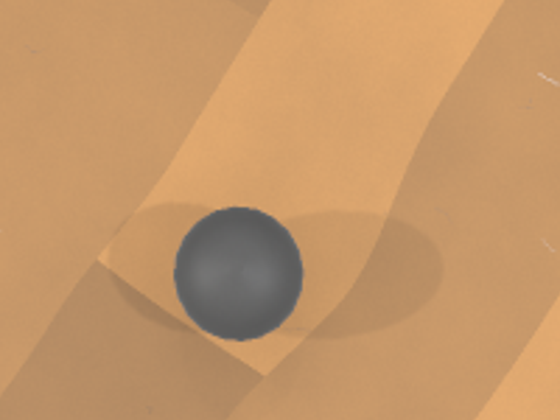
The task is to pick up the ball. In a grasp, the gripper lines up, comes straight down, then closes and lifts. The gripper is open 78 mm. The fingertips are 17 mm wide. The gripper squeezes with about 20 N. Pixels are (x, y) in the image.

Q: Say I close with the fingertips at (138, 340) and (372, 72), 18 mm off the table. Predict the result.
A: It's held firmly, and lifts cleanly.
